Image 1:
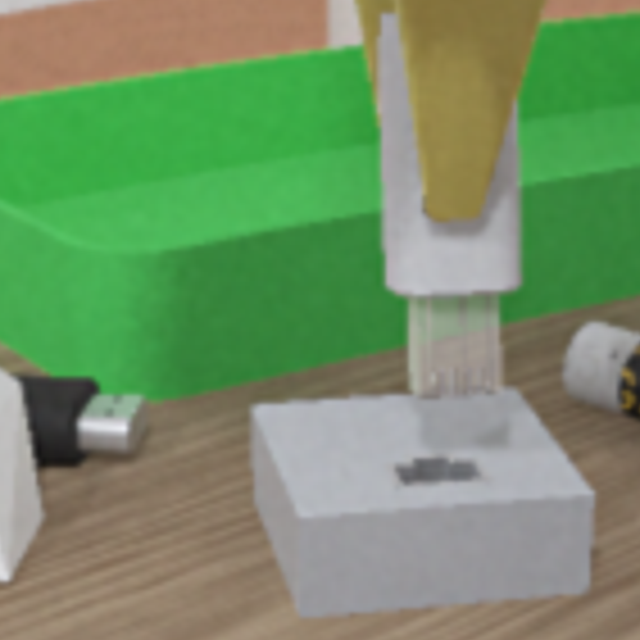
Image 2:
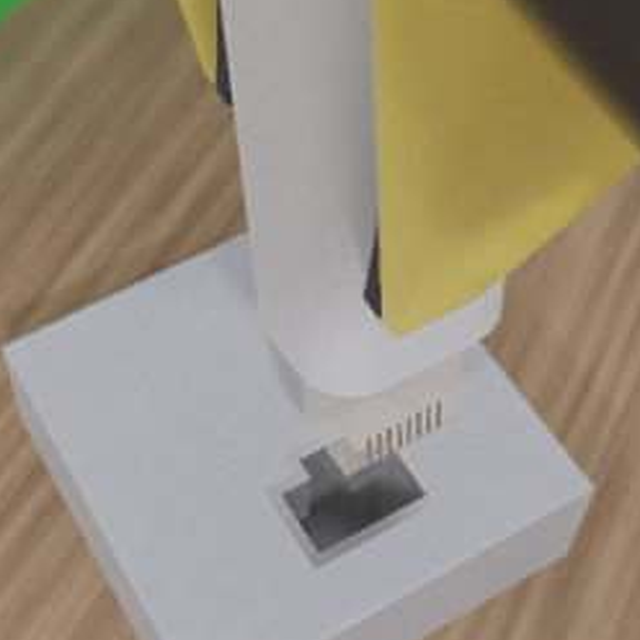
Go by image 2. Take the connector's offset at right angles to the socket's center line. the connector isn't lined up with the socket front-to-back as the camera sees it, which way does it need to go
forward, toward the camera
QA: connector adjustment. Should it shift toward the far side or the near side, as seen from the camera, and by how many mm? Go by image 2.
Near side, 1.5 mm
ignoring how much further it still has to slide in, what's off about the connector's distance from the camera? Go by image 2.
it's too far
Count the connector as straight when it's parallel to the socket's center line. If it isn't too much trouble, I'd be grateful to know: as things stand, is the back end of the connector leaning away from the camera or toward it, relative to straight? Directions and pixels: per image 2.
Away
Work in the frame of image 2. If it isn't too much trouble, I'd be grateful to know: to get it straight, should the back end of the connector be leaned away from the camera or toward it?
Toward
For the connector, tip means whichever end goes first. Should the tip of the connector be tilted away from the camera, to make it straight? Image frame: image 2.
Yes
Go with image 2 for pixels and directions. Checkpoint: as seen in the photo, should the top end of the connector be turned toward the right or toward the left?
right
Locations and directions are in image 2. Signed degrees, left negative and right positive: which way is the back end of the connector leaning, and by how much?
-6°
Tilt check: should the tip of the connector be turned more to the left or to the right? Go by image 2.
left
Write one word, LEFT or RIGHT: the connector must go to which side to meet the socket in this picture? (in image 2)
LEFT
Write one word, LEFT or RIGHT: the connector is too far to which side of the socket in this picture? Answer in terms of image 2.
RIGHT
